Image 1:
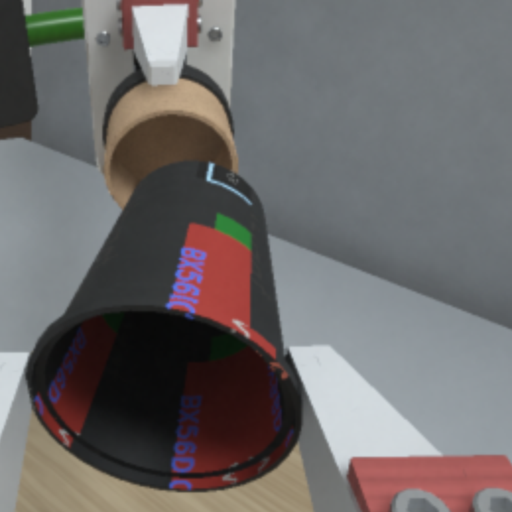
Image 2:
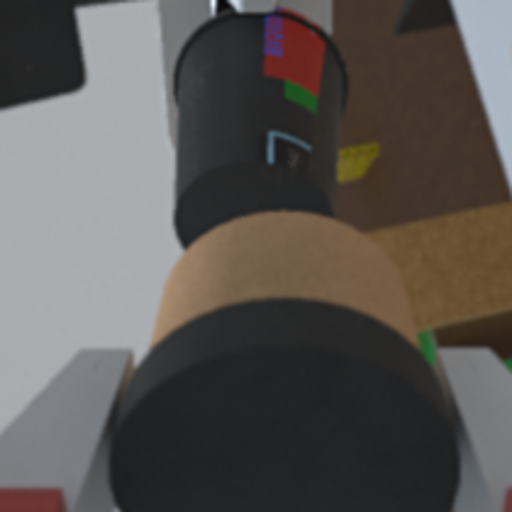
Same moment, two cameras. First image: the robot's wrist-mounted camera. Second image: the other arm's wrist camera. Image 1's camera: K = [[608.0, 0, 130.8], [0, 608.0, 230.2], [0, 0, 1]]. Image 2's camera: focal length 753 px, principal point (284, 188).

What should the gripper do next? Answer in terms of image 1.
Swing the held beaker's tail end 10.2° right, pivoting on its tip. Shift the held beaker 5 mm left and 5 mm to the far side. Then guide it straight in.
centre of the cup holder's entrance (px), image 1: (170, 171)
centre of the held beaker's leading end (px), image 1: (194, 221)
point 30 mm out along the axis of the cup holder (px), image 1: (175, 235)
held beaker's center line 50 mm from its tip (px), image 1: (160, 402)
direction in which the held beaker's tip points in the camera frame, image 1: [0.19, -0.57, 0.80]
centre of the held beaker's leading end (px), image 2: (254, 225)
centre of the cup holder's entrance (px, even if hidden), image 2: (284, 317)
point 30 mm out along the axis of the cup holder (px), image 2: (284, 215)
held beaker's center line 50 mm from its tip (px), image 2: (260, 89)
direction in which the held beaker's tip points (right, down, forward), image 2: [0.00, 0.62, -0.79]
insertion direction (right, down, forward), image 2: [0.00, 0.47, -0.88]
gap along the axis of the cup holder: 33 mm
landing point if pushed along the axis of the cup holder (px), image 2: (246, 339)
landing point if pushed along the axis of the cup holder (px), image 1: (185, 152)
